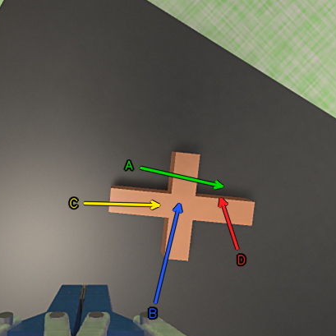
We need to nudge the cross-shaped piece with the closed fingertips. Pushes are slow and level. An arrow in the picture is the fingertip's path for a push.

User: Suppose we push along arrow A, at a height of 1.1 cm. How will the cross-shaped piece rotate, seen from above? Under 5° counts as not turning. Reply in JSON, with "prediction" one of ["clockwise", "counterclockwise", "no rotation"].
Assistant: {"prediction": "clockwise"}
